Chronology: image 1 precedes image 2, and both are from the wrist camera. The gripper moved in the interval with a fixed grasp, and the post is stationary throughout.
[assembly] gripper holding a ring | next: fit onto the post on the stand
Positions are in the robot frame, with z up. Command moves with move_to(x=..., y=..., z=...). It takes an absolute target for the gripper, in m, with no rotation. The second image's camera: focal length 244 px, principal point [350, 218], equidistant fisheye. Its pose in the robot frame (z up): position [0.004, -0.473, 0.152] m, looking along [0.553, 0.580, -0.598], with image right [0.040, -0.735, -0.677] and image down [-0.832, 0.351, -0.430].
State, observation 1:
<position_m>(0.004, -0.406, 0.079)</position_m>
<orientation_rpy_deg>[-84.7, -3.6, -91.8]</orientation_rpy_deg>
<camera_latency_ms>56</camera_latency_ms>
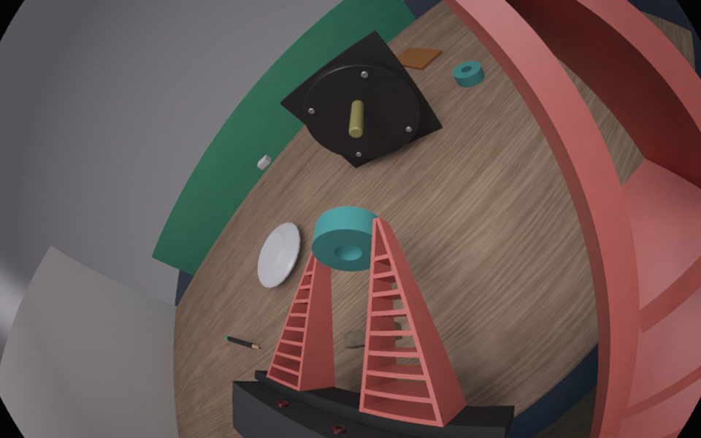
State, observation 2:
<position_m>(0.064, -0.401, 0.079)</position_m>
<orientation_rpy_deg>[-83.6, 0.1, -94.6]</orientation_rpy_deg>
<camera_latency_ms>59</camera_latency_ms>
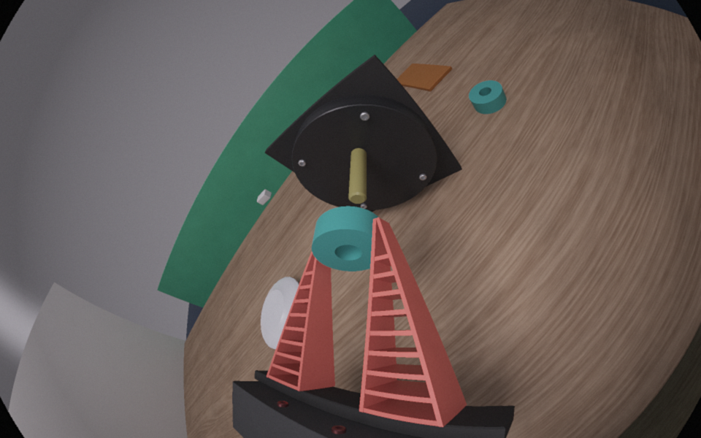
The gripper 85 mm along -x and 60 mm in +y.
move_to(x=-0.021, y=-0.341, z=0.079)

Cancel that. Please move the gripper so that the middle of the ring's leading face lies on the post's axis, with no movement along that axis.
move_to(x=0.064, y=-0.401, z=0.075)

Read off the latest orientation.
[-83.6, 0.1, -94.6]
